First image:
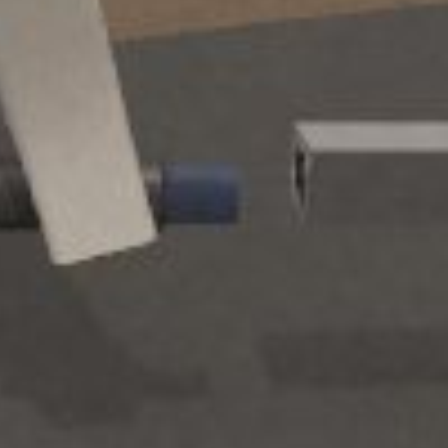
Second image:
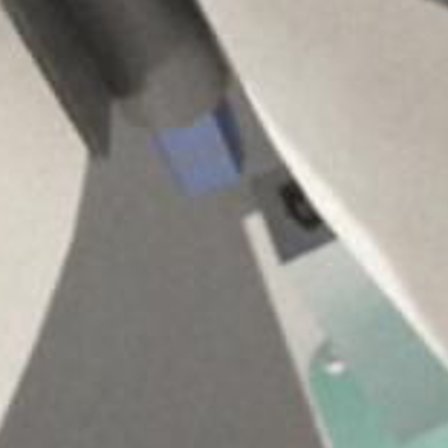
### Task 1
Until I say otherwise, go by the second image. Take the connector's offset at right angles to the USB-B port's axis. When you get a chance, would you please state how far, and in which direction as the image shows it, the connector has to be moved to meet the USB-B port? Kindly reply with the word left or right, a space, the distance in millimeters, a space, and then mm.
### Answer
right 8.7 mm

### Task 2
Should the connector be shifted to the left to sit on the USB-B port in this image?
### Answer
No

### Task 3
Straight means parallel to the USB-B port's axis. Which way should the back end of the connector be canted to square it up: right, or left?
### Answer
It should be canted left.

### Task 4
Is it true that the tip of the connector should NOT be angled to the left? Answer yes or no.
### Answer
yes
